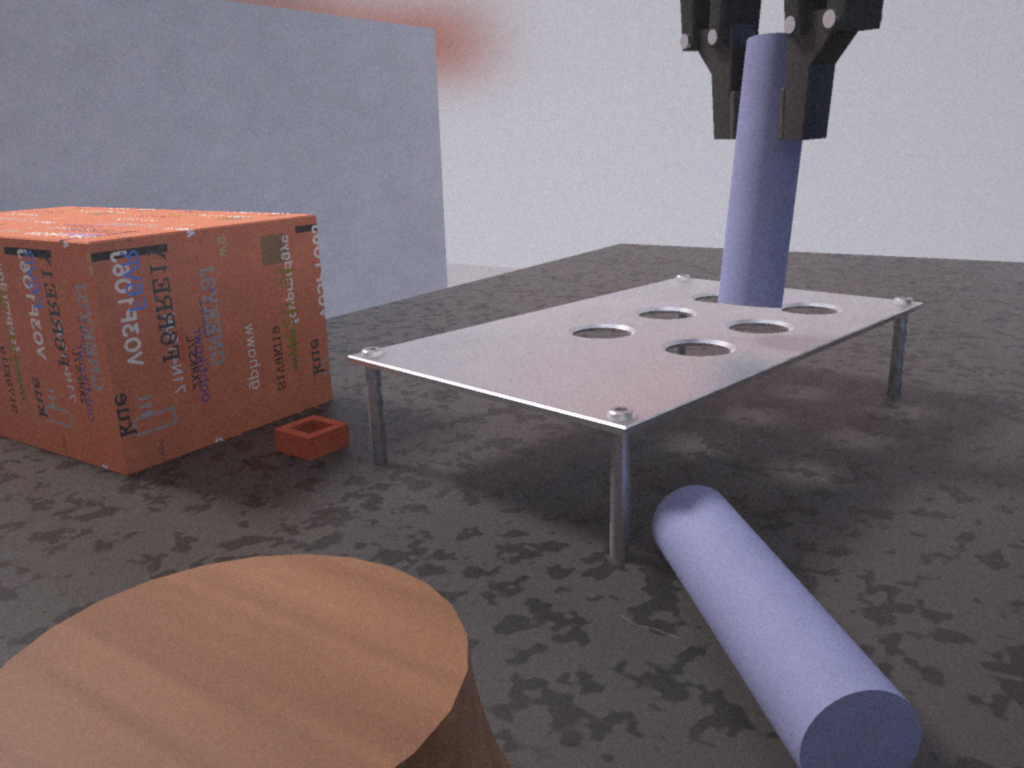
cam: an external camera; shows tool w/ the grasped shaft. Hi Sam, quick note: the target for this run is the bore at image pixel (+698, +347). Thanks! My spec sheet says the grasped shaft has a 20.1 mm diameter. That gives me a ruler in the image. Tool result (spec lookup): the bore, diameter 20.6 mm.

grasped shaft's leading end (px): (749, 304)
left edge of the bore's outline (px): (665, 346)
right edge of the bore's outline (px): (731, 348)
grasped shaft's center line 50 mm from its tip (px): (768, 145)
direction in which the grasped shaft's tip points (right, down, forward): [-0.07, 0.98, 0.16]
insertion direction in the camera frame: [0.03, 0.96, 0.28]
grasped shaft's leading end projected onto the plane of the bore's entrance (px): (747, 339)
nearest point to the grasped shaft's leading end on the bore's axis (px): (699, 311)

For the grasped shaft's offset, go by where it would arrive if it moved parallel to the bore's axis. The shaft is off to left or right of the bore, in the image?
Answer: Right

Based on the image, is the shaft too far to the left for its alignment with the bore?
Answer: No

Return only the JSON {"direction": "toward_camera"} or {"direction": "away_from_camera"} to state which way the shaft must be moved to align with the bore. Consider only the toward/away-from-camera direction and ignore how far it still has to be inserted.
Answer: {"direction": "toward_camera"}

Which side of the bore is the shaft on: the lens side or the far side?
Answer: the far side

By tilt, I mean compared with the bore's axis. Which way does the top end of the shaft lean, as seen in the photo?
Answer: Right

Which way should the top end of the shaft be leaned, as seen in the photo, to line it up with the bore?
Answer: Left

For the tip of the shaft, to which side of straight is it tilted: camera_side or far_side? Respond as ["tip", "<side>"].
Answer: ["tip", "camera_side"]

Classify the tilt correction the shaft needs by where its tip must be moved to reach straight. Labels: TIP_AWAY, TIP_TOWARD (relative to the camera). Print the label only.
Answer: TIP_AWAY
